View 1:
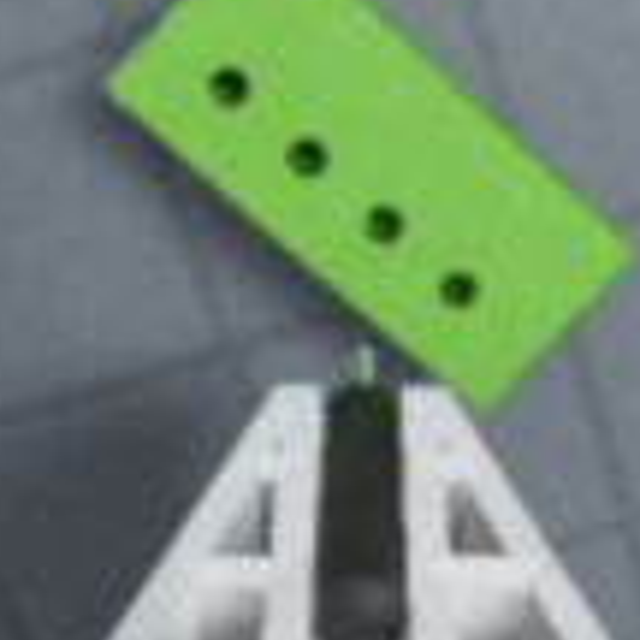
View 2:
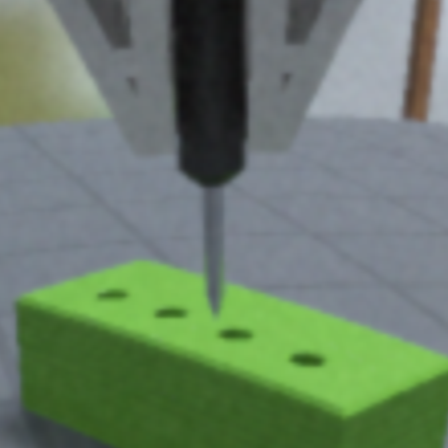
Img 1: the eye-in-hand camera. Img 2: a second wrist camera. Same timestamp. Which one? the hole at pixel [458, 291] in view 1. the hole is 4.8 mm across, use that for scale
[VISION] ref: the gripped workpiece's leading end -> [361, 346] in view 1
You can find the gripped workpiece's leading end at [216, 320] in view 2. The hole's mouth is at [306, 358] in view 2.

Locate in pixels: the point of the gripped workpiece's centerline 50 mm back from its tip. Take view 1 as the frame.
[360, 570]
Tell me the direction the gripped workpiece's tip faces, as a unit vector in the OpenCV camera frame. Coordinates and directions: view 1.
[-0.01, -0.13, 0.99]
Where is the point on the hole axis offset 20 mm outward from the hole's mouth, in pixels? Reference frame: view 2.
[320, 209]
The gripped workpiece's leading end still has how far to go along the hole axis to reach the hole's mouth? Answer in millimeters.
6.3 mm
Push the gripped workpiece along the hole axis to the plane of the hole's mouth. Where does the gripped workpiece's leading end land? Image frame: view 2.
[214, 367]
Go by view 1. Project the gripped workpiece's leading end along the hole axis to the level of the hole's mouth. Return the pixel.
[358, 327]
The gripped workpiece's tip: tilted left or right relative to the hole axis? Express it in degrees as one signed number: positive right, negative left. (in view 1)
+4
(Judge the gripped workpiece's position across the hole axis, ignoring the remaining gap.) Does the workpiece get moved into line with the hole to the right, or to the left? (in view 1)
right
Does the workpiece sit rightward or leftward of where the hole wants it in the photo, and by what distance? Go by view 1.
Leftward, 12.4 mm
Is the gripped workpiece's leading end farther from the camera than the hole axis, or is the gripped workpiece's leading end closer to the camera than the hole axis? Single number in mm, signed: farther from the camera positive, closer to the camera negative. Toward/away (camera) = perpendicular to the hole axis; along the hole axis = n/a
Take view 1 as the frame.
+0.8
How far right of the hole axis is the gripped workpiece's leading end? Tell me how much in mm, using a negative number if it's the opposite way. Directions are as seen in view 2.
-11.3
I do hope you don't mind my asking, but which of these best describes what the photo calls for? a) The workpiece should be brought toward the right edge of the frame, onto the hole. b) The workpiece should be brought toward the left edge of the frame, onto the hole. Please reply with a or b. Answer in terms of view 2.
a
